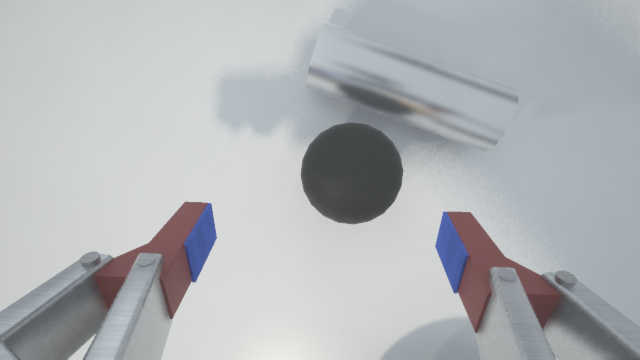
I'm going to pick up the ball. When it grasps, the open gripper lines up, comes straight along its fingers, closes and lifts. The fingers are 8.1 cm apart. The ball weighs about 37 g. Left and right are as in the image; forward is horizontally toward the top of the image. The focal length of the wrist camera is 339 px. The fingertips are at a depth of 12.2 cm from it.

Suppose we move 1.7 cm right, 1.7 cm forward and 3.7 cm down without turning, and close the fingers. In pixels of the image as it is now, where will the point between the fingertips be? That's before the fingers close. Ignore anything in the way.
[361, 179]

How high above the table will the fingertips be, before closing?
3.0 cm

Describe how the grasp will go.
It's held firmly, and lifts cleanly.

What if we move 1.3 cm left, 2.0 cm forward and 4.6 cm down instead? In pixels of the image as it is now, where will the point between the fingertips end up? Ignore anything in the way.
[300, 175]

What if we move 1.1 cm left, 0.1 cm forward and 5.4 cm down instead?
[305, 211]
